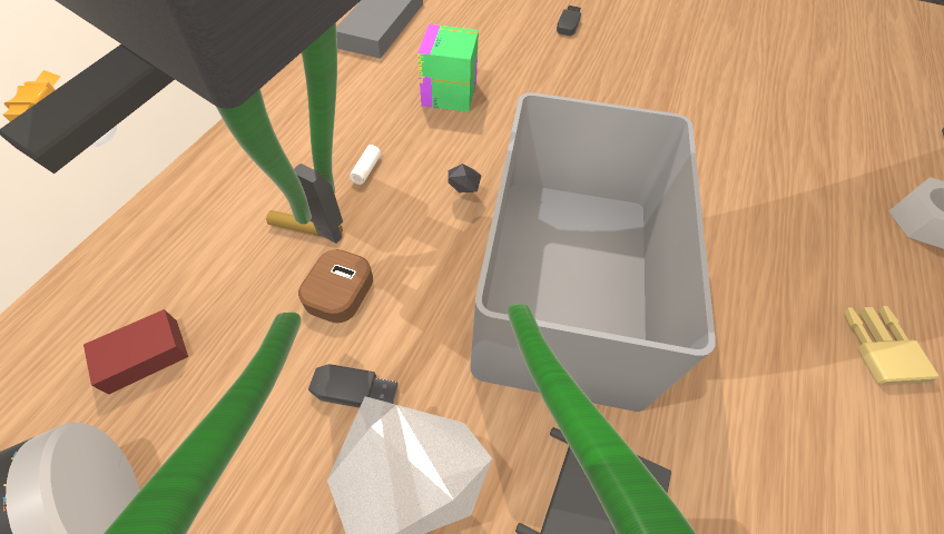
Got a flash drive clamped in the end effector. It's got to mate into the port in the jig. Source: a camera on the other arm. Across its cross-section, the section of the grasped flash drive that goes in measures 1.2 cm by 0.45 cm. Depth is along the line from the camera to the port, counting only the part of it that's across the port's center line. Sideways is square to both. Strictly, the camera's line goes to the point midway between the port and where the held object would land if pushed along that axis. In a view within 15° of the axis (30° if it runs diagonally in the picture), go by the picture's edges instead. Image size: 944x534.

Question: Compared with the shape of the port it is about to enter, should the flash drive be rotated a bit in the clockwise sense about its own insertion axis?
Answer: No
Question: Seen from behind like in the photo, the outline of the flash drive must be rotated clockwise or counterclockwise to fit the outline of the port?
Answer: counterclockwise
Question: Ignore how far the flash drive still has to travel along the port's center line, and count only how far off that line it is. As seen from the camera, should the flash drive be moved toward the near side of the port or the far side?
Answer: far
